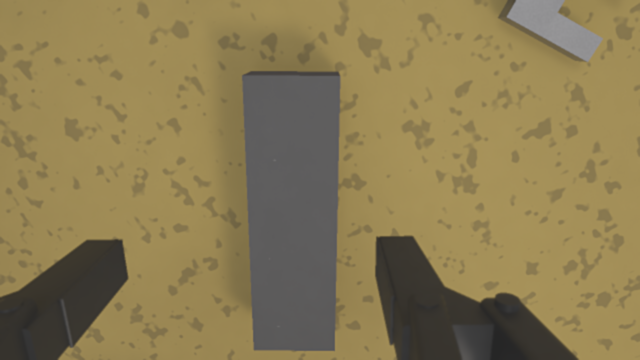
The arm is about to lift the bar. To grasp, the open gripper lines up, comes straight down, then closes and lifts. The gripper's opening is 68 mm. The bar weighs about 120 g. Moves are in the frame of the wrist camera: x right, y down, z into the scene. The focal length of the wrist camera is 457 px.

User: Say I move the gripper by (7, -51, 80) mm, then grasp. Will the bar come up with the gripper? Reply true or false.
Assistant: true
